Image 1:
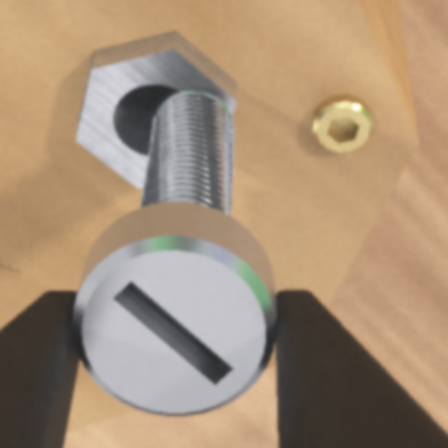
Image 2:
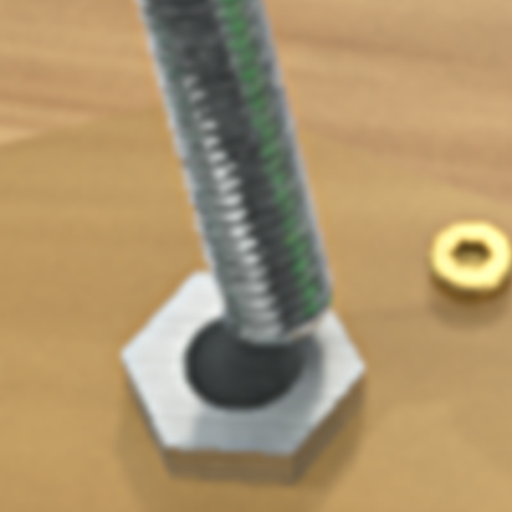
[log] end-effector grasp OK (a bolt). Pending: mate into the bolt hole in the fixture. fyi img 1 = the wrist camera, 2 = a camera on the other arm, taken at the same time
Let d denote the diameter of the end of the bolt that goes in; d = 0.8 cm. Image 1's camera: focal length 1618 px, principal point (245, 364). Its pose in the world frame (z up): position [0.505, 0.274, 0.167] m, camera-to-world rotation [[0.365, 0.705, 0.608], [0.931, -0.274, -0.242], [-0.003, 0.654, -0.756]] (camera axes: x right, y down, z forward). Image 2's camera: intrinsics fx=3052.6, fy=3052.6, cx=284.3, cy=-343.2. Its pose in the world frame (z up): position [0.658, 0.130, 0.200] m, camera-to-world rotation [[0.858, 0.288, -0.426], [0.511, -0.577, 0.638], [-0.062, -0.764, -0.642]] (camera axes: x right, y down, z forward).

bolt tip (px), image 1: (194, 126)
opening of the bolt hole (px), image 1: (155, 121)
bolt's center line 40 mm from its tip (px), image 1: (175, 315)
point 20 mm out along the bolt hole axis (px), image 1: (145, 242)
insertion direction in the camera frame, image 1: [0.00, -0.65, 0.76]
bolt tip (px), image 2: (278, 305)
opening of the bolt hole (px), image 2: (242, 360)
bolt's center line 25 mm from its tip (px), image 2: (204, 17)
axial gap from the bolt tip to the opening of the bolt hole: 0.0021 m
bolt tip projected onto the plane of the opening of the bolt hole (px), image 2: (280, 324)
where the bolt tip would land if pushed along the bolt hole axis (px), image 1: (194, 115)

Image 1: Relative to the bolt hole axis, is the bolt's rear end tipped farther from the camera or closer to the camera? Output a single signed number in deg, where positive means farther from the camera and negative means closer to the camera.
-12

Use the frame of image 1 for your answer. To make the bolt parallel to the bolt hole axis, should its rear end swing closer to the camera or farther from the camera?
farther

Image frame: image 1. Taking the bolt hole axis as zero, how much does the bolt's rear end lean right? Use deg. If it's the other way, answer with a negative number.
-1

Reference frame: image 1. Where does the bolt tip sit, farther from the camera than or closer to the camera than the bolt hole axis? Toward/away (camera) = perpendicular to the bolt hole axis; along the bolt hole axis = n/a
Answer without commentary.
closer

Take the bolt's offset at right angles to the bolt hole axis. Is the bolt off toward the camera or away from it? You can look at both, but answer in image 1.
toward
